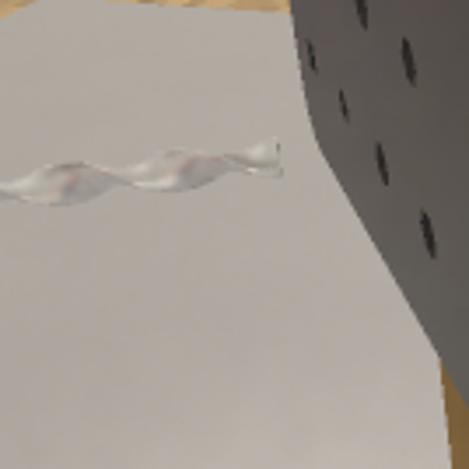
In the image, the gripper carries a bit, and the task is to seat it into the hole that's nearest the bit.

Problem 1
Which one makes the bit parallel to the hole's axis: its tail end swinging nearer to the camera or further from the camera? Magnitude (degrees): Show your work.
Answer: If it were straight, the bit would be seen about 84° from end-on
It's seen about 95° from end-on
Its tail end leans 95 - 84 = 11° further from the camera, so its leading end points nearer to the camera
Final answer: nearer, 11 deg
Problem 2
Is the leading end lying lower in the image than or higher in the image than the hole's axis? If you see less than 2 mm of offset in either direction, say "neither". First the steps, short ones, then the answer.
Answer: Leading end at [278, 157], hole at [381, 163]
Gap along the axis ≈ 10.7 mm
Pushed straight in, it lands at [378, 137]
Its miss has a component of 26.5 px toward the top of the picture
Scale that way ≈ 9.49 px/mm
Offset = 26.5 / 9.49 = 2.8 mm
Final answer: higher
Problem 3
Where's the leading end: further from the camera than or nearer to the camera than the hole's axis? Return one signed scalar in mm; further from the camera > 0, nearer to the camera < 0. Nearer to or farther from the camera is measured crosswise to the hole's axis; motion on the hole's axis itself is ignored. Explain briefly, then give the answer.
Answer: Leading end at [278, 157], hole at [381, 163]
Gap along the axis ≈ 10.7 mm
Pushed straight in, it lands at [378, 137]
Its miss has a component of 2.0 px nearer to the camera
Scale that way ≈ 1.72 px/mm
Offset = 2.0 / 1.72 = 1.2 mm
Final answer: -1.2
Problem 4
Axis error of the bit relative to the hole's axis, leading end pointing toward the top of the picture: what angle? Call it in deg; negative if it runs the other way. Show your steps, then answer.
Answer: Leading end at [278, 157]
20 mm back along its center line: [83, 181]
If it were straight, that would be at [81, 197]
The difference has a component of 15.7 px toward the top of the picture
At about 10.02 px/mm, that's 15.7 / 10.02 = 1.6 mm
Its tail end leans asin(1.6 / 20) = 5° that way, so its leading end points toward the bottom of the picture
Final answer: -5
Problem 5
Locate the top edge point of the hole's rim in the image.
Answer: [376, 141]
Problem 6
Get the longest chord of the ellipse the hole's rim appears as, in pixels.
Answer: 46 px
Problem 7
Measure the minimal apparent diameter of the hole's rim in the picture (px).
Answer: 8 px
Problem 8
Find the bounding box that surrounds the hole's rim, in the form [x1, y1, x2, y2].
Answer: [375, 141, 388, 186]
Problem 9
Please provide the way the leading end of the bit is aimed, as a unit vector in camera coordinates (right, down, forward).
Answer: [0.99, -0.14, 0.09]
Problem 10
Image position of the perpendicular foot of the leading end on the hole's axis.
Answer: [283, 184]
